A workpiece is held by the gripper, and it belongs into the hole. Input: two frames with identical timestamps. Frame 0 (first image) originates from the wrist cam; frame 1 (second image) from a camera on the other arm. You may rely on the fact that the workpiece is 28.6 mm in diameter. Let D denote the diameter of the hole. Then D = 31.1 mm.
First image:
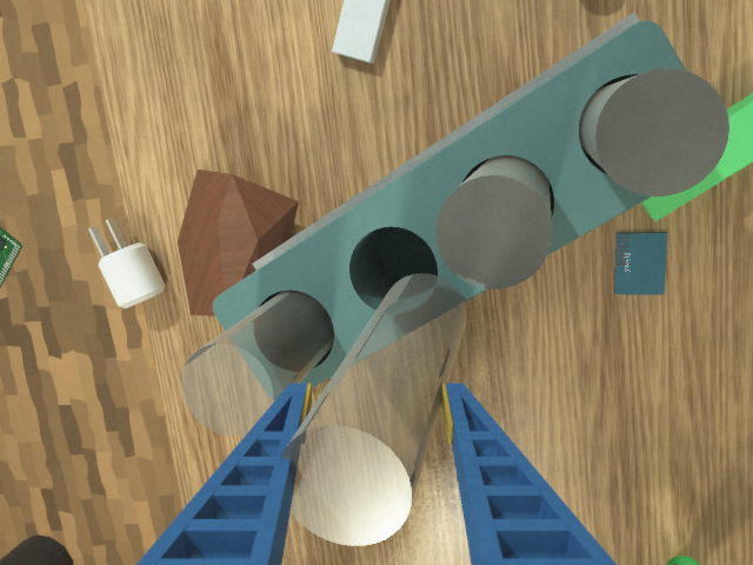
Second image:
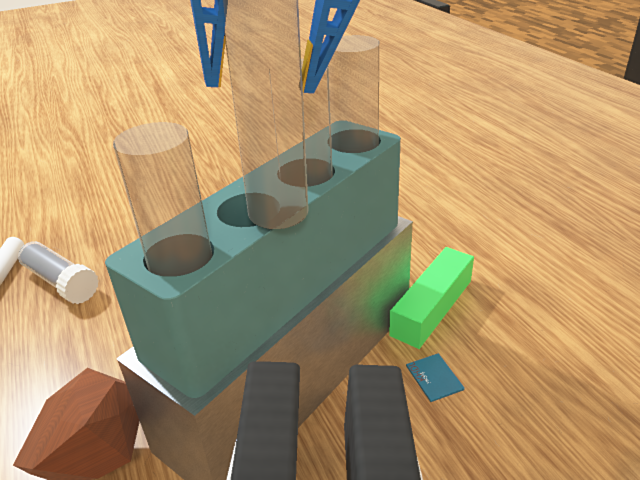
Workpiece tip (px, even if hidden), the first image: (425, 312)
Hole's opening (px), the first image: (392, 271)
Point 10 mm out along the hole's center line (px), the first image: (386, 278)
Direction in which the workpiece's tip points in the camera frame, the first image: [0.23, -0.31, 0.92]
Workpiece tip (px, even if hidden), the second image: (278, 211)
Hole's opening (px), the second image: (248, 209)
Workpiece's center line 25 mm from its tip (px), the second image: (274, 167)
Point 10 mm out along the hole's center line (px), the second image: (246, 191)
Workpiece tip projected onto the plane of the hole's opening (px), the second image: (278, 217)
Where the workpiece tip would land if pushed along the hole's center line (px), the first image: (426, 309)

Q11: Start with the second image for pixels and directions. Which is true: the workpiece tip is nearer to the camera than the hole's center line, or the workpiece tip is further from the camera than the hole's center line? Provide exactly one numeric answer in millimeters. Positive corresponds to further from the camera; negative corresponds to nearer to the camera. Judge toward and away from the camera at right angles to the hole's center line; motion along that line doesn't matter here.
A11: -10.7

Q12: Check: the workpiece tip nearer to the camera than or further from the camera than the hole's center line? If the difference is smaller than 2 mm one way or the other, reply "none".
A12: Nearer

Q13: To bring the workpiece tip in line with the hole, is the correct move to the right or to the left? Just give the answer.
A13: Left

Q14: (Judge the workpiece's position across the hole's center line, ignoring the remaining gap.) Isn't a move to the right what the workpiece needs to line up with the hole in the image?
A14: No

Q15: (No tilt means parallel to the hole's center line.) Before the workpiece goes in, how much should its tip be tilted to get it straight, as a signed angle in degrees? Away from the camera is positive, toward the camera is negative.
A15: -4.4°

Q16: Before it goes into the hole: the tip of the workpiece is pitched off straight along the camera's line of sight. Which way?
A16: Away from the lens

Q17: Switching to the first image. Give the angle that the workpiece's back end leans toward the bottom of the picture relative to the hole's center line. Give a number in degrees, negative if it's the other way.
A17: +4.5

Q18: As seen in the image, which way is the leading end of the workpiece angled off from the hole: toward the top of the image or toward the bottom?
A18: top
